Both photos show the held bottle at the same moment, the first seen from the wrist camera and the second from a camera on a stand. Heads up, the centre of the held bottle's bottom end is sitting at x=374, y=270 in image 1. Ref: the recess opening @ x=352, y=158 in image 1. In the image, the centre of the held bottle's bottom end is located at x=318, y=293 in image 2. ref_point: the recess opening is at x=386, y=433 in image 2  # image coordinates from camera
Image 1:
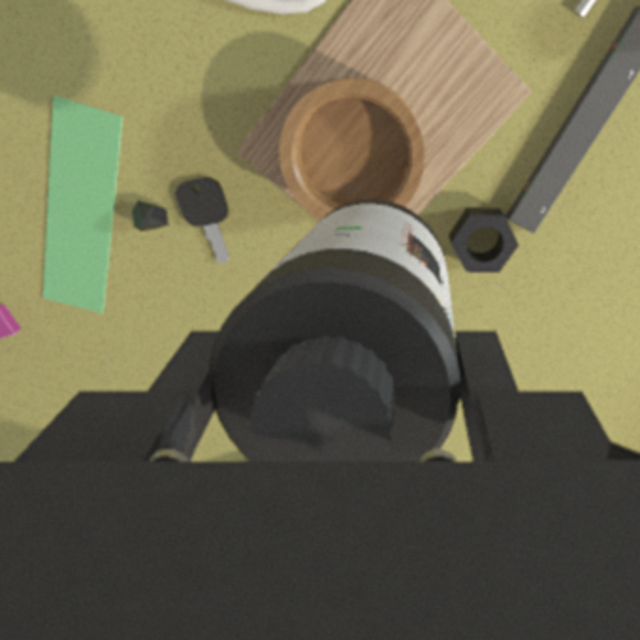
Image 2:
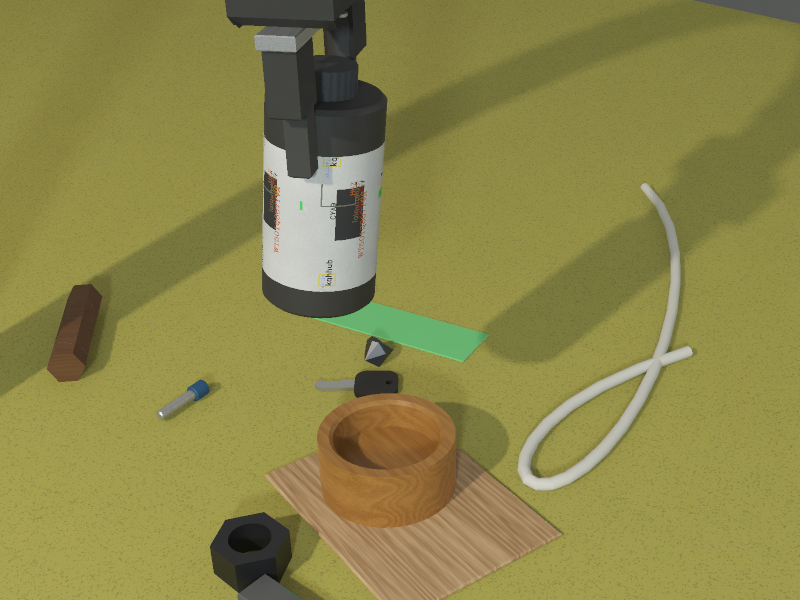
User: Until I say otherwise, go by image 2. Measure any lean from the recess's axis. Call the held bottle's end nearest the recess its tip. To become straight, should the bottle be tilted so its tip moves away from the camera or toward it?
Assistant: It should be tilted so its tip moves away from the camera.
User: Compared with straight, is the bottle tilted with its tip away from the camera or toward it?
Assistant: It's tilted with its tip toward the camera.
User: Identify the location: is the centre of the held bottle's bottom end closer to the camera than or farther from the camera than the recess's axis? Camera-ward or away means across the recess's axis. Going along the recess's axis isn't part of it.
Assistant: Closer
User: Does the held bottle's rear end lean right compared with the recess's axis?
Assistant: Yes
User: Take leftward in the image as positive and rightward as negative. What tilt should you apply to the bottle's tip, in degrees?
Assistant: -6°
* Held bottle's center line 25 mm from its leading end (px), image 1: x=366, y=291
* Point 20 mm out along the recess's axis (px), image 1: x=349, y=165
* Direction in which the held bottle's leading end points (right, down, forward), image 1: [0.05, -0.34, 0.94]
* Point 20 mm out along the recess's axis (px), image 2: x=384, y=399
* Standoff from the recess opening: 84.2 mm
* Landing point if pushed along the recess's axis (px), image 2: x=330, y=441
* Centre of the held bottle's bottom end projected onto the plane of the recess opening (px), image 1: x=379, y=210
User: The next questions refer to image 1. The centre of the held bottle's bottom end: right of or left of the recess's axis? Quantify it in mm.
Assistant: 12.3 mm right
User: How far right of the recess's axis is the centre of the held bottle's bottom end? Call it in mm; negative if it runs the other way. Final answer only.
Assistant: 12.3
